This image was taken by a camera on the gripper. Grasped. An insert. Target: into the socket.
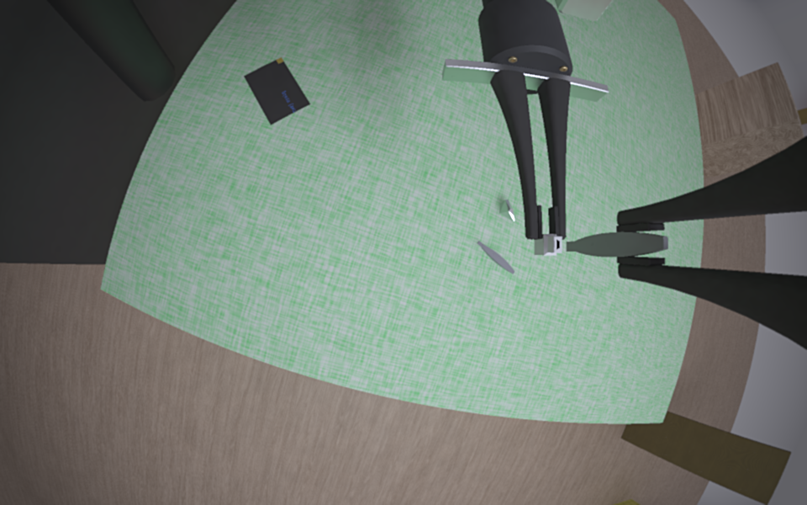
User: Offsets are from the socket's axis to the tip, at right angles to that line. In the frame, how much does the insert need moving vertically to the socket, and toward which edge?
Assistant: 1.1 mm, toward the top edge
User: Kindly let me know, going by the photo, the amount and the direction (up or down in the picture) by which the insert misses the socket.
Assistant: Down, 1.1 mm
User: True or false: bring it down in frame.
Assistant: False
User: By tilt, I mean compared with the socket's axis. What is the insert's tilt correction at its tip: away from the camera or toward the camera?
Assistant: The tip needs 1.6° away from the camera.
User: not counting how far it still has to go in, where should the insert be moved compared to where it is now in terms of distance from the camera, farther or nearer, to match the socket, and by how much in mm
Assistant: farther, 1.1 mm
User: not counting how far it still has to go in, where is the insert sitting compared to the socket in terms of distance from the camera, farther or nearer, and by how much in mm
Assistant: nearer, 1.1 mm
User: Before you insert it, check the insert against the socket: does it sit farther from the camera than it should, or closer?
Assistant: Closer
